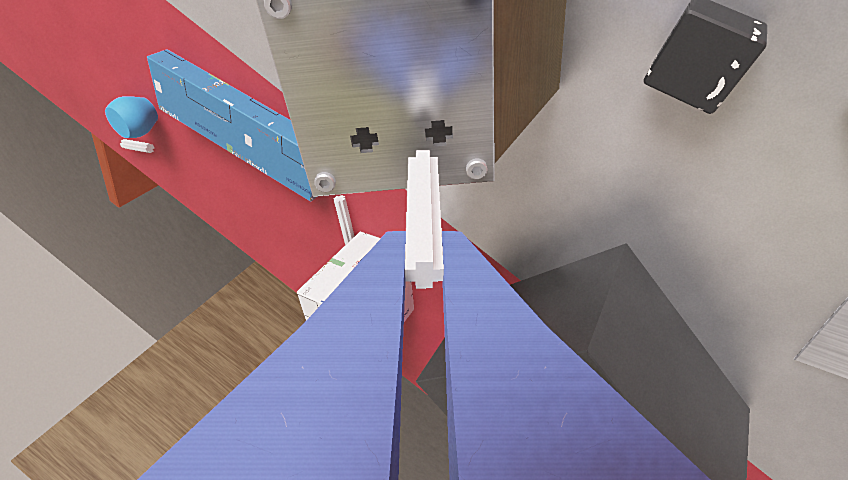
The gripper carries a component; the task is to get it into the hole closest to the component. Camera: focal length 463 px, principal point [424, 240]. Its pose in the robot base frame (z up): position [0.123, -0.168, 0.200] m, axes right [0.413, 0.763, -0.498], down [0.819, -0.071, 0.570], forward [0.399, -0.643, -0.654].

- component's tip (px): [422, 162]
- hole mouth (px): [438, 133]
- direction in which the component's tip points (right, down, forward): [-0.01, -0.67, 0.74]
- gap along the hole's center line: 14.4 mm
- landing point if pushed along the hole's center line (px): [423, 139]
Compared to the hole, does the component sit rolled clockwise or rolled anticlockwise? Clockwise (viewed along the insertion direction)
clockwise
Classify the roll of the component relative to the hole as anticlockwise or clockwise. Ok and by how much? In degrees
clockwise, 6°
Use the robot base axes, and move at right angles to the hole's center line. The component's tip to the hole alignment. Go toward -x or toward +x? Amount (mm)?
+x, 0.3 mm
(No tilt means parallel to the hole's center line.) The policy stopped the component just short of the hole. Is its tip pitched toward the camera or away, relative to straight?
Its tip is pitched toward the camera.
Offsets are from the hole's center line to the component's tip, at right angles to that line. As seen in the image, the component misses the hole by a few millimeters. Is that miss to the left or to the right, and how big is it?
To the left, 4.7 mm
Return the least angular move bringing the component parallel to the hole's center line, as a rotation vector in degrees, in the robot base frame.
[-1, -3, 2]
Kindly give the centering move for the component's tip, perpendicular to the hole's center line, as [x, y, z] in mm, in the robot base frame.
[0.3, 4.3, -2.4]
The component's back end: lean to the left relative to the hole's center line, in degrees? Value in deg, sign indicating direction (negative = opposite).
0
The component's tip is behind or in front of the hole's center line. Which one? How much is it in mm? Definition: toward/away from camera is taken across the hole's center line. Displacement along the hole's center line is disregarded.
behind, 1.6 mm
